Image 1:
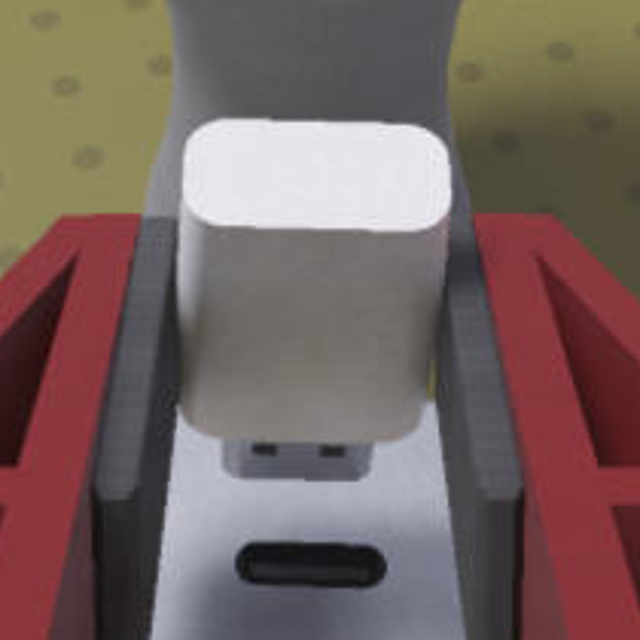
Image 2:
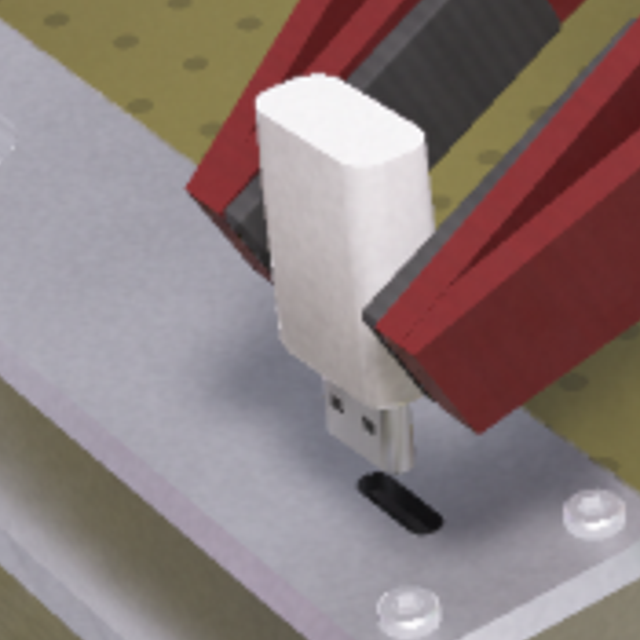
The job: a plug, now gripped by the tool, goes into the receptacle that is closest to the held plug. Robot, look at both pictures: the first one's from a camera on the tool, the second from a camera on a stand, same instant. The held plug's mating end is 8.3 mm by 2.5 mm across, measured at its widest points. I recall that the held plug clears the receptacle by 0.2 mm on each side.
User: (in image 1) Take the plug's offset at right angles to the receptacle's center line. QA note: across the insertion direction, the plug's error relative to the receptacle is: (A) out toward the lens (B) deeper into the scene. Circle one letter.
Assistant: B
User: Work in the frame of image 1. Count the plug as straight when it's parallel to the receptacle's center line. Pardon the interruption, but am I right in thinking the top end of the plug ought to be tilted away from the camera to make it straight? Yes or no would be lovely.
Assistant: Yes
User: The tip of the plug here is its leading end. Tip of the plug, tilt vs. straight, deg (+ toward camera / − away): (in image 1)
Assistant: -2°
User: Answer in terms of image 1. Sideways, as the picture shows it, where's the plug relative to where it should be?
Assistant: Too far left
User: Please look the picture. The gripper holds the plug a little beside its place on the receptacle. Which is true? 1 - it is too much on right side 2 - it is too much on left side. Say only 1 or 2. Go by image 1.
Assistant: 2
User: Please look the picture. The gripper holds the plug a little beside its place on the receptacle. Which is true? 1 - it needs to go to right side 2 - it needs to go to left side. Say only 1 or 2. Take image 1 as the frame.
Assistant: 1
